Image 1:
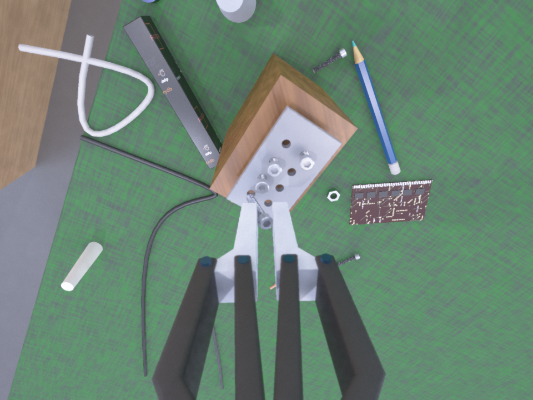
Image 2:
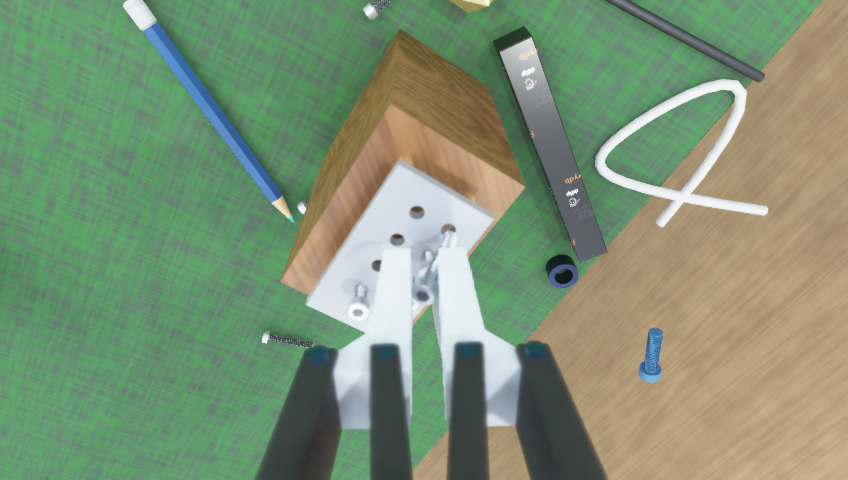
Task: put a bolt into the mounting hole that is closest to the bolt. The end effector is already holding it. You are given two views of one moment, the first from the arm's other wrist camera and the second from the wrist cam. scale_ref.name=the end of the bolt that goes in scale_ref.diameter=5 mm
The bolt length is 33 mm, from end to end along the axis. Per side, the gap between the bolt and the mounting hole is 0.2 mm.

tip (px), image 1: [249, 197]
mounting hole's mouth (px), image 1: [251, 193]
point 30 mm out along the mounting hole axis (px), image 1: [249, 220]
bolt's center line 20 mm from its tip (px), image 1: [259, 212]
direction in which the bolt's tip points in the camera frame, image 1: [-0.31, -0.44, 0.84]
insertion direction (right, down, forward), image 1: [-0.01, -0.51, 0.86]
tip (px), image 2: [450, 237]
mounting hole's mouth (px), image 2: [448, 230]
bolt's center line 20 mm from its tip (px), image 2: [434, 271]
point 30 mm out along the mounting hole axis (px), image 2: [453, 280]
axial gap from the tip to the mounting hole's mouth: 4.6 mm
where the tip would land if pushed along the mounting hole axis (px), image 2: [450, 230]
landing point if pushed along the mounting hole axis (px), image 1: [250, 193]

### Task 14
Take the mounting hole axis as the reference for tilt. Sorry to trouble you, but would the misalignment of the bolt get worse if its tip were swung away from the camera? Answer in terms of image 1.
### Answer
Yes

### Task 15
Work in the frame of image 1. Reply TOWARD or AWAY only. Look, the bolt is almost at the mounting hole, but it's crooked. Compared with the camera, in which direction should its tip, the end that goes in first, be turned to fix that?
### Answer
TOWARD

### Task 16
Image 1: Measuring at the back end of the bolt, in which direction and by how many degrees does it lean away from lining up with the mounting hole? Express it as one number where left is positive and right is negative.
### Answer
-17°

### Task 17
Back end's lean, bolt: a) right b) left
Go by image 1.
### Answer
a

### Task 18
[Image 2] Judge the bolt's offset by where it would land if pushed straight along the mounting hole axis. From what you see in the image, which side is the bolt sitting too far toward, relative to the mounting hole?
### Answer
The right

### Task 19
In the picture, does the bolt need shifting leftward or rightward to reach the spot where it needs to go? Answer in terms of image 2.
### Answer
It needs shifting leftward.
